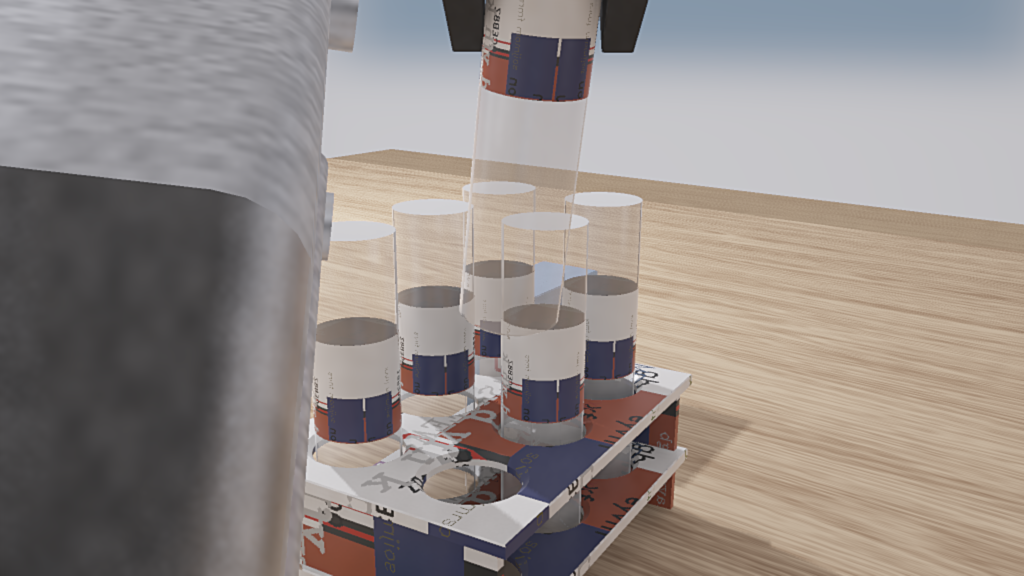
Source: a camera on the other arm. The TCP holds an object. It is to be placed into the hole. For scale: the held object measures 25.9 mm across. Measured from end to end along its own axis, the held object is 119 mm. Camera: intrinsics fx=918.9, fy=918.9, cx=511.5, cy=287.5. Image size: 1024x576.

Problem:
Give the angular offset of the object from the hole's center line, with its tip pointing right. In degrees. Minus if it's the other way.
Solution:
-5.4
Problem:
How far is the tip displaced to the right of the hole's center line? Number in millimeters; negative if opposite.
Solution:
9.9
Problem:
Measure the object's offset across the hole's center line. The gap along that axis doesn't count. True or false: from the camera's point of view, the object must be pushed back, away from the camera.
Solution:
True
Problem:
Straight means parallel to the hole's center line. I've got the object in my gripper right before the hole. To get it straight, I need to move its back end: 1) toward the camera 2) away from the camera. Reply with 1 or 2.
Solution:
2
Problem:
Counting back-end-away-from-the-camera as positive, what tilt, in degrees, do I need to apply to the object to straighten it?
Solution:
7.7 degrees
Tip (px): (508, 315)
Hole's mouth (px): (472, 476)
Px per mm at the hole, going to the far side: 1.7
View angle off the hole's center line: 62.2°
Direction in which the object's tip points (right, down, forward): [-0.10, 0.91, 0.40]
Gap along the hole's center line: 48.6 mm
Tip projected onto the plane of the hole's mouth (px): (507, 482)
